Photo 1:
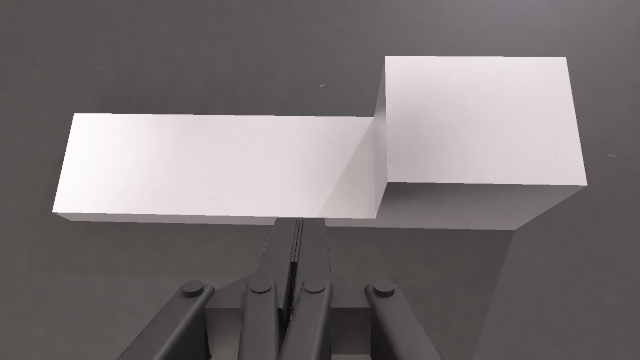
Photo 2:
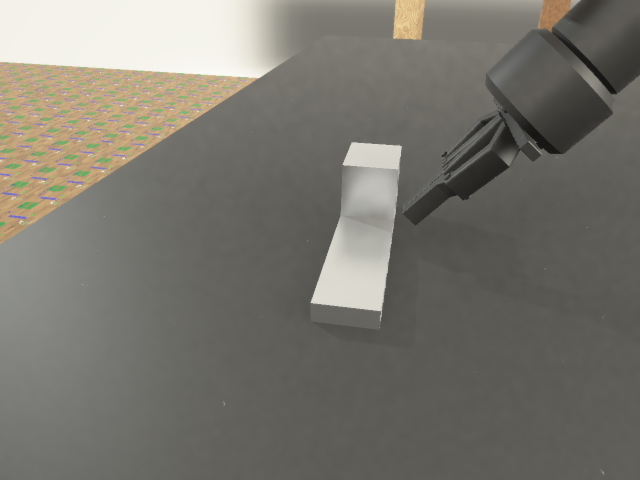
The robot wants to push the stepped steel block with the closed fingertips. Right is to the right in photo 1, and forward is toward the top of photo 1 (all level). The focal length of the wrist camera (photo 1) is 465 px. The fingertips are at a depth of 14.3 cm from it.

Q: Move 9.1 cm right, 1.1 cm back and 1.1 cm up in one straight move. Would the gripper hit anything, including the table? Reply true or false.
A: false
